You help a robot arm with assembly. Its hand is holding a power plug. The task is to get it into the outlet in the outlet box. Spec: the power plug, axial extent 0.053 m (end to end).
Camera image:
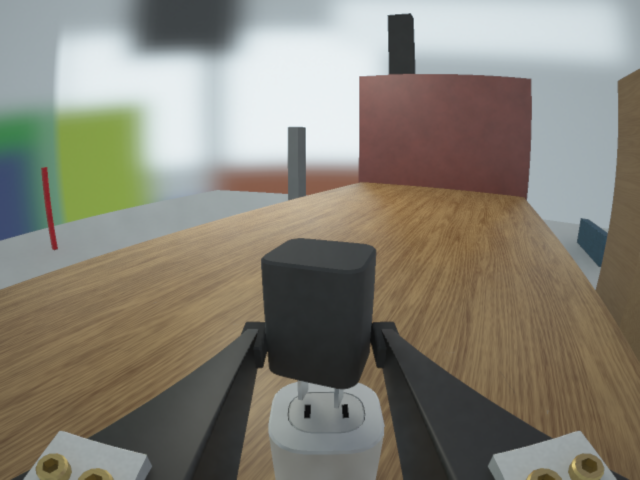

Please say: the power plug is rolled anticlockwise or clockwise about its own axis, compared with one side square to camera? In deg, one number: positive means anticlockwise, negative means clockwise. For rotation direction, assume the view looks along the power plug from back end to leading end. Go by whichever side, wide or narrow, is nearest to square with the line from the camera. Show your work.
Across its leading end, its midline runs from (301, 394) to (340, 403)
Square to the camera, that would run from (300, 399) to (341, 399)
So it's rolled about 19° clockwise
Answer: -19
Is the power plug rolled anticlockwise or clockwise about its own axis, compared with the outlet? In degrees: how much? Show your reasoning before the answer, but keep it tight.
Across its leading end, its midline runs from (301, 394) to (340, 403)
Matched to the outlet, that would run from (300, 399) to (341, 399)
So it's rolled about 19° clockwise
Answer: 19° clockwise
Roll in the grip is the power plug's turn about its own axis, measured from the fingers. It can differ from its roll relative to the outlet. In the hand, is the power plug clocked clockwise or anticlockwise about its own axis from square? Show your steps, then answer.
Across its leading end, its midline runs from (301, 394) to (340, 403)
Square in the fingers, that would run from (300, 399) to (341, 399)
So it's rolled about 19° clockwise
Answer: clockwise
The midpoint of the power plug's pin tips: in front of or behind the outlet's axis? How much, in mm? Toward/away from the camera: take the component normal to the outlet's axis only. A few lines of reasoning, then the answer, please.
Leading end at (320, 399), outlet at (326, 411)
Gap along the axis ≈ 1.9 mm
Pushed straight in, it lands at (320, 403)
Its miss has a component of 8.0 px away from the viewer
Scale that way ≈ 1.95 px/mm
Offset = 8.0 / 1.95 = 4.1 mm
Answer: 4.1 mm behind
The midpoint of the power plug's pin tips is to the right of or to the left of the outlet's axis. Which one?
left
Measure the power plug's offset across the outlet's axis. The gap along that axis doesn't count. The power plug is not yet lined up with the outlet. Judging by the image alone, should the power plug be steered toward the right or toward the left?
Toward the right
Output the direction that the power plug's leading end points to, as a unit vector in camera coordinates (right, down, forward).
[0.00, 0.96, 0.27]
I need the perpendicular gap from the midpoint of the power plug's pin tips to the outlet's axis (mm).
4.6
